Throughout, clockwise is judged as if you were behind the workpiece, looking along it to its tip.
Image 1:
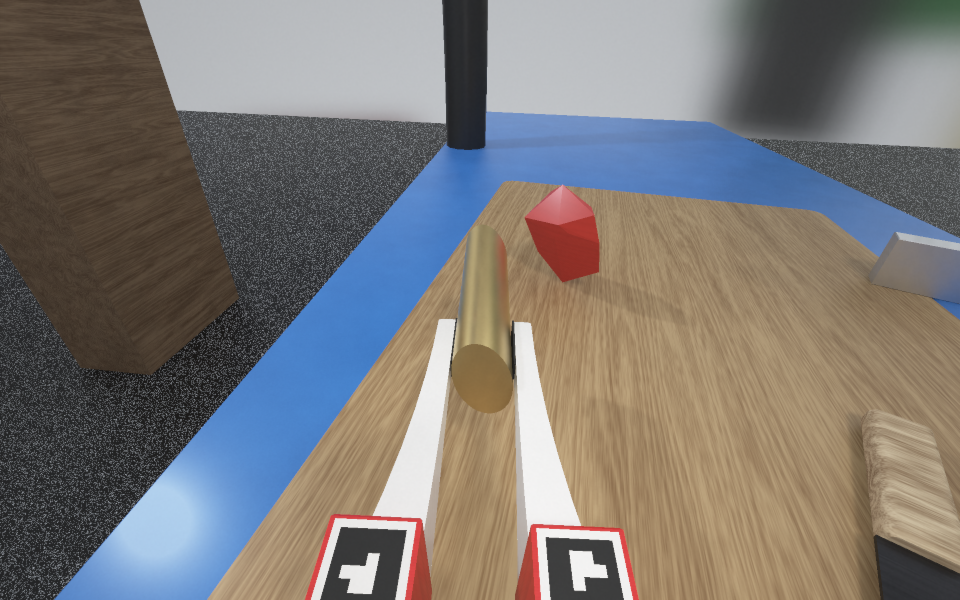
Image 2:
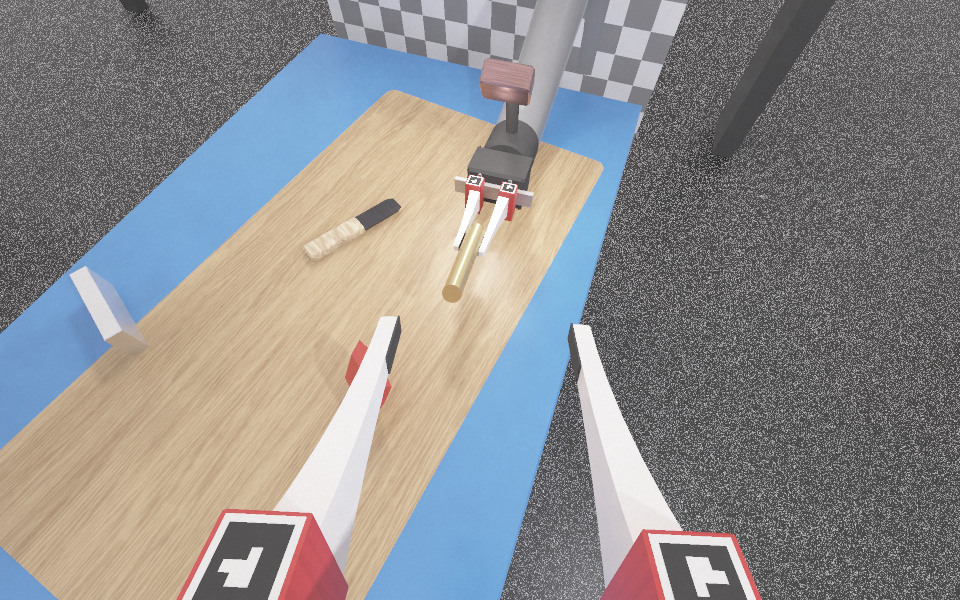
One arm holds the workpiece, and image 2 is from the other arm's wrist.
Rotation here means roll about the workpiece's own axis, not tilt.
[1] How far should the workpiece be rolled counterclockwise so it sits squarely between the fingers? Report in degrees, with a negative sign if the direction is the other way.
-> -14
